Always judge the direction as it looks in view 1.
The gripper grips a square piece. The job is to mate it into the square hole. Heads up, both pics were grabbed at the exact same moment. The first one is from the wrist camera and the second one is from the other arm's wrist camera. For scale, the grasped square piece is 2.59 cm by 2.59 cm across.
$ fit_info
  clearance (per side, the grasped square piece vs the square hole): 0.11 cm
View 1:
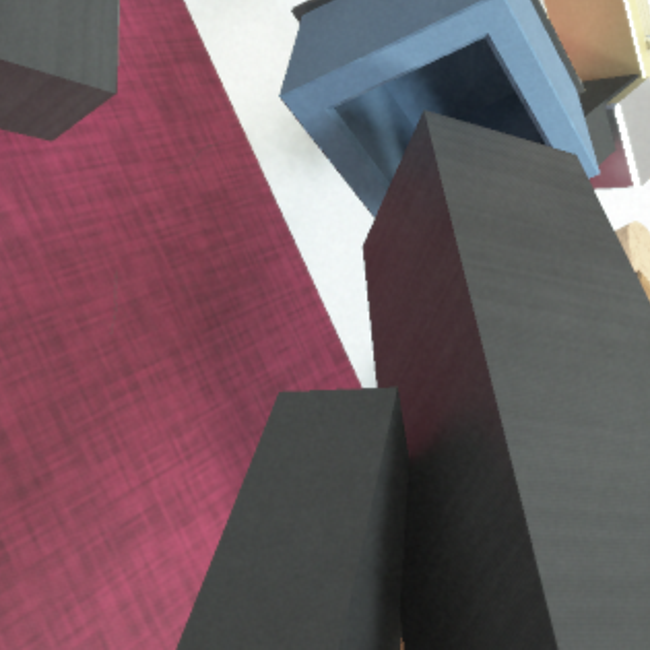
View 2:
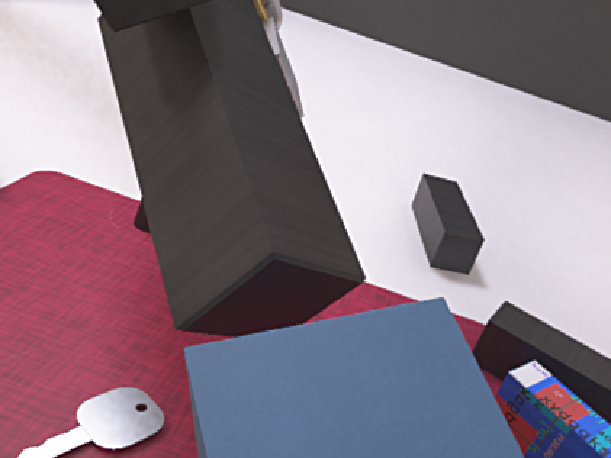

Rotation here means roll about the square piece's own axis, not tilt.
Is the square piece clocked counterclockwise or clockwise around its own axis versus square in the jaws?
clockwise
